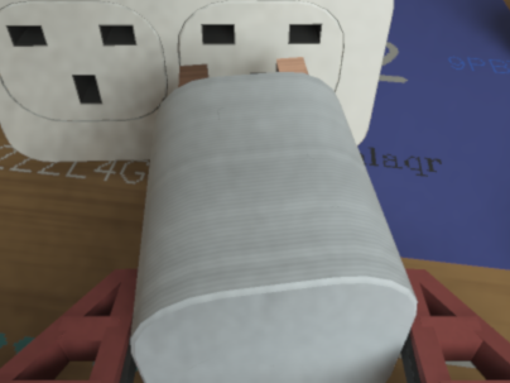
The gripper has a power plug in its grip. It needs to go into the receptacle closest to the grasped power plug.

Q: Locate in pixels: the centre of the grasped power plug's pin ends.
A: (243,98)
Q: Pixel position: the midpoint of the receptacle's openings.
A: (261,65)
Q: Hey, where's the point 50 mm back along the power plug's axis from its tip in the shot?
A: (269,299)
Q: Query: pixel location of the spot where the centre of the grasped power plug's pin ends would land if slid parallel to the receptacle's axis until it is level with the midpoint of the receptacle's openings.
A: (243,67)
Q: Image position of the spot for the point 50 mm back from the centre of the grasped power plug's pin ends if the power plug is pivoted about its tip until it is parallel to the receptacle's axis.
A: (246,300)
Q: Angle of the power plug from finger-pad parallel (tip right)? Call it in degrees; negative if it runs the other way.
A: -7
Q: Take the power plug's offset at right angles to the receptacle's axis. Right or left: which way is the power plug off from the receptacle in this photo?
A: It's off to the left.
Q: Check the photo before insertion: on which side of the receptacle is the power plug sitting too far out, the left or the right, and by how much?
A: The left, 4.9 mm
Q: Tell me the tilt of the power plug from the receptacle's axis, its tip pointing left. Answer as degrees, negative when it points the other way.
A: +4
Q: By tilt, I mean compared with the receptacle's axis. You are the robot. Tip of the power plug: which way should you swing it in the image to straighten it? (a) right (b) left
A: a
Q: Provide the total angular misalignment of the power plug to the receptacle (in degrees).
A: 4 deg
